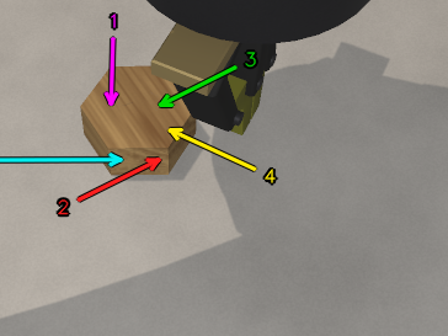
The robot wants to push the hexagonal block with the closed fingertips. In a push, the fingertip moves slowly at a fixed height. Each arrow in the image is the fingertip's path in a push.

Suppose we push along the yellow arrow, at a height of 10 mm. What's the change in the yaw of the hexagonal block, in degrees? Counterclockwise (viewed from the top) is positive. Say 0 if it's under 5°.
0
